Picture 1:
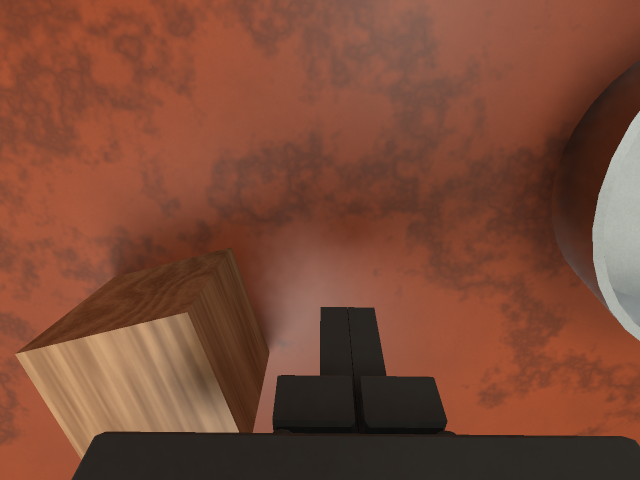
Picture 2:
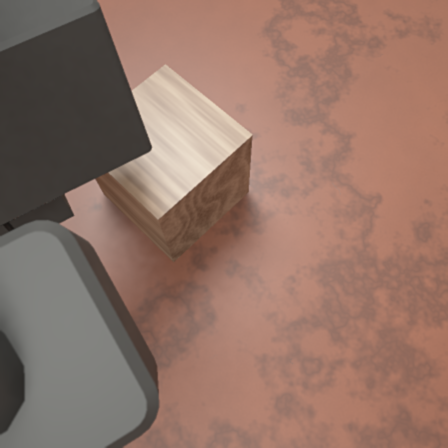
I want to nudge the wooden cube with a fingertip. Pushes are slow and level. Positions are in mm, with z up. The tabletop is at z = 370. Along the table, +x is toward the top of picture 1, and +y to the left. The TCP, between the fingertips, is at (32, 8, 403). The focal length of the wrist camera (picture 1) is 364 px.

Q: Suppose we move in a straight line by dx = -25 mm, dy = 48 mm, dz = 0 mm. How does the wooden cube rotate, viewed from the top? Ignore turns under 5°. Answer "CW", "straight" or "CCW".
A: CW
